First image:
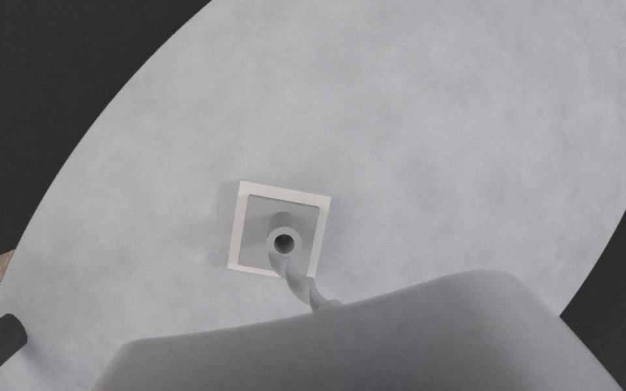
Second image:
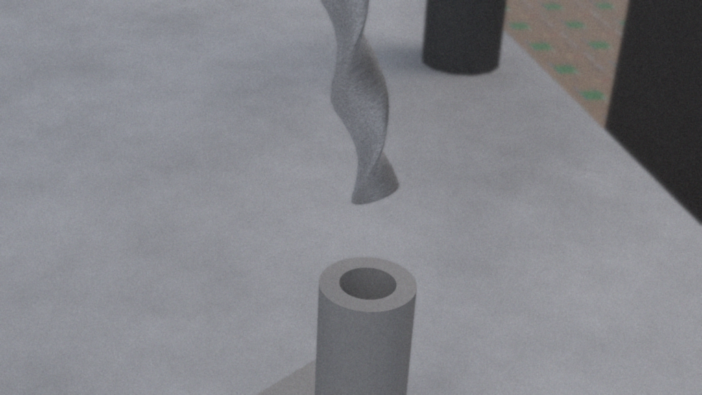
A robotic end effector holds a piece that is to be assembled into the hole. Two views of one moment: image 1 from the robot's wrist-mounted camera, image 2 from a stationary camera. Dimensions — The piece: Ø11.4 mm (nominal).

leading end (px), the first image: (276, 257)
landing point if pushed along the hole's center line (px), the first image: (276, 247)
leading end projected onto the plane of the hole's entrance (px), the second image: (370, 271)
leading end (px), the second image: (375, 193)

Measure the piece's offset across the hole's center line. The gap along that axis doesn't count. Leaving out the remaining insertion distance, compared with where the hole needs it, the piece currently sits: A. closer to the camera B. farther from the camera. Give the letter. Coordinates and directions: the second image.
B

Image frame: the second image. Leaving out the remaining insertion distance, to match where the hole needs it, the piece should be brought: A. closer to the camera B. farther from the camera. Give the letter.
A
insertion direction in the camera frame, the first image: [-0.12, -0.11, 0.99]
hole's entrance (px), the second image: (367, 283)

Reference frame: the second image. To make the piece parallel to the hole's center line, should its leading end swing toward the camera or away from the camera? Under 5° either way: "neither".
toward
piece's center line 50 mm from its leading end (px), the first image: (313, 295)
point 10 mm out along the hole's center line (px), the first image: (284, 248)
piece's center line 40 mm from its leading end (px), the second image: (348, 34)
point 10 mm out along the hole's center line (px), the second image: (370, 244)

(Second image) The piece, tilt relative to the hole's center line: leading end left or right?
right

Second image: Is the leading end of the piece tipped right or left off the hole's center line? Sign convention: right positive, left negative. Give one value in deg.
10
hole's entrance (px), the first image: (284, 244)
